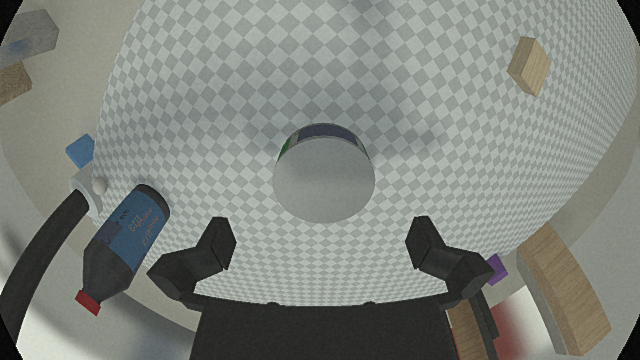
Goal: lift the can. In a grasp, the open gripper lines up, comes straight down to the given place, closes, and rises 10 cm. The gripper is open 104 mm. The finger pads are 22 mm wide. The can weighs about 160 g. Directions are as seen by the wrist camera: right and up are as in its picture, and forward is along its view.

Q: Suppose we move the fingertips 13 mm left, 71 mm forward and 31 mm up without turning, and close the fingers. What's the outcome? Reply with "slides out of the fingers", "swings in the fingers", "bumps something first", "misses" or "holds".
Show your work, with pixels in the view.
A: Open fingertips: (249, 178) and (364, 177)
Their height above the table: 20 mm
Way in: a finger hits the can at (369, 177).
Answer: bumps something first

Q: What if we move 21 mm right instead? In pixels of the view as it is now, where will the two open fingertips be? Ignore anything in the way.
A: (266, 232) and (438, 227)

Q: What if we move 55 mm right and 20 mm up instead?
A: (326, 198) and (479, 194)

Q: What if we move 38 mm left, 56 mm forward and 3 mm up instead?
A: (217, 210) and (337, 212)

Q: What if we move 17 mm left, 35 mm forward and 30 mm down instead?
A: (232, 256) and (366, 259)

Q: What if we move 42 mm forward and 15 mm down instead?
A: (253, 236) and (387, 236)

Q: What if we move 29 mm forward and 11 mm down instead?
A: (248, 235) and (392, 235)

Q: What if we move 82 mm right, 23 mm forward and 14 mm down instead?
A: (365, 243) and (482, 231)

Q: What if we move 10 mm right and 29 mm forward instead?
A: (261, 221) and (405, 220)
